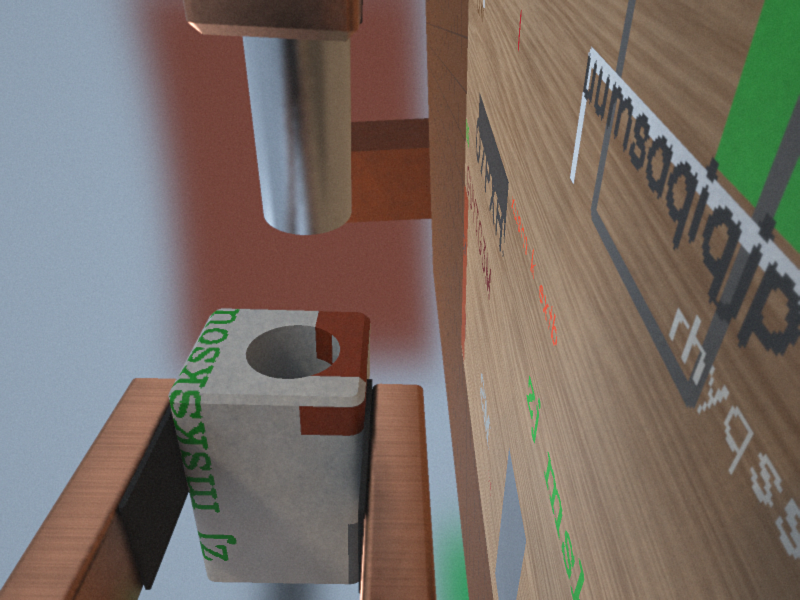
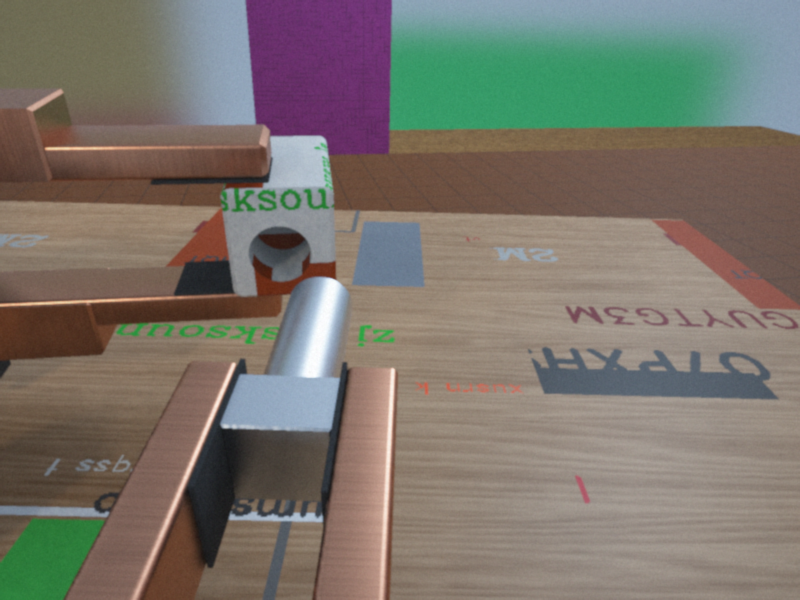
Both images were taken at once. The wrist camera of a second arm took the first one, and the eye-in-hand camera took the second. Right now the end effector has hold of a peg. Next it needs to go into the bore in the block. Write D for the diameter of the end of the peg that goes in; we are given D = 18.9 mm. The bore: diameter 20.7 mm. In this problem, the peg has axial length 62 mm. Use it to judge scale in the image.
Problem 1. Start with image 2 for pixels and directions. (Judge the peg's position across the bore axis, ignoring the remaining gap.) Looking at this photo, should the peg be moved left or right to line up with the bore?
It should be moved left.
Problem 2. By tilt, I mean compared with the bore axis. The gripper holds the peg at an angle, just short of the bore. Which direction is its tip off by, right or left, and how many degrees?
Right, 10 degrees
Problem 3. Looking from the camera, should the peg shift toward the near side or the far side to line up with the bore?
Near side
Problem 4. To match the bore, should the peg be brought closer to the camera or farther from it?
Closer
